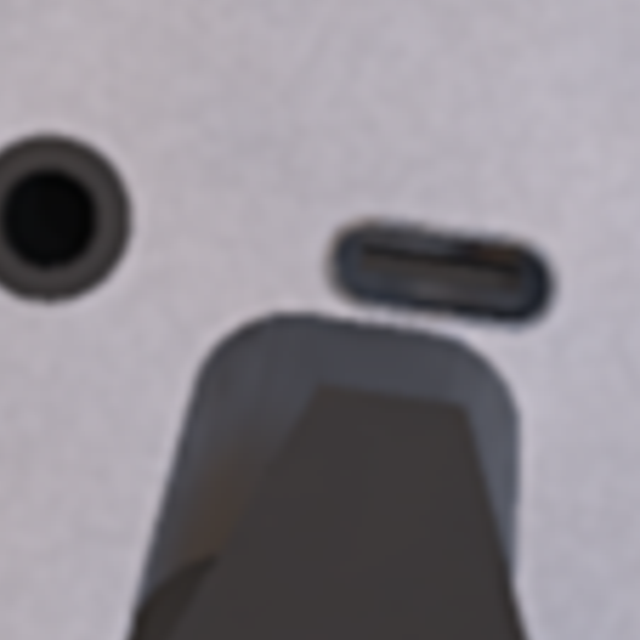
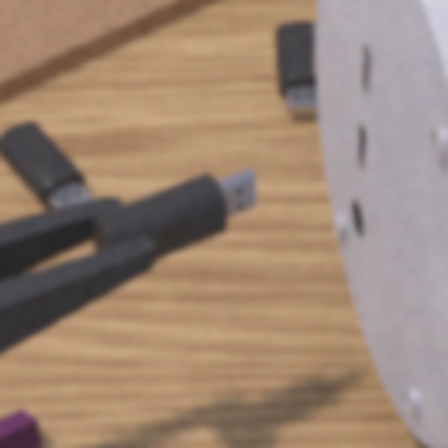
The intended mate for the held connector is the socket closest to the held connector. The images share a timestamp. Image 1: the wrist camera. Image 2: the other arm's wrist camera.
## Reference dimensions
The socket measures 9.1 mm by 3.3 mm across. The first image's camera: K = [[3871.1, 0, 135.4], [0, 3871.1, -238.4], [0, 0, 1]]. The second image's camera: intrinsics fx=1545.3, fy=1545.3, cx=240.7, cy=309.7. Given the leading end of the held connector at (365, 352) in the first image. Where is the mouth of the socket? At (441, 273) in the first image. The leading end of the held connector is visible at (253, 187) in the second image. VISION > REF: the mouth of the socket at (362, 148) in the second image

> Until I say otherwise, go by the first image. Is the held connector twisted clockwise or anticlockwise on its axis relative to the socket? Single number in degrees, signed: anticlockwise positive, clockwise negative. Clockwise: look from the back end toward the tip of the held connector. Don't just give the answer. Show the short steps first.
Across its tip, its midline runs from (253, 335) to (478, 368)
Matched to the socket, that would run from (253, 335) to (478, 368)
So it's rolled about 0°
=> 0
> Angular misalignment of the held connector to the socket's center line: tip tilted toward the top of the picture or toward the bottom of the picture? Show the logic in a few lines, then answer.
Tip at (365, 352)
10 mm back along its center line: (349, 456)
If it were straight, that would be at (363, 377)
The difference has a component of 79.8 px toward the bottom of the picture
At about 30.16 px/mm, that's 79.8 / 30.16 = 2.6 mm
Its back end leans asin(2.6 / 10) = 15° that way, so its tip points toward the top of the picture
=> Up
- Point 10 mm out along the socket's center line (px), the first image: (445, 290)
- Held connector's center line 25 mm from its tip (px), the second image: (119, 241)
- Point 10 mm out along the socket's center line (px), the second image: (304, 158)
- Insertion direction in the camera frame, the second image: [0.97, -0.18, 0.15]
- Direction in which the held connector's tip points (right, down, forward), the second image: [0.87, -0.38, 0.32]
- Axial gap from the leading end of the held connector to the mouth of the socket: 19.5 mm
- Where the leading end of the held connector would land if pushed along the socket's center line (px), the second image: (364, 167)
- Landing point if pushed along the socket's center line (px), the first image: (368, 312)
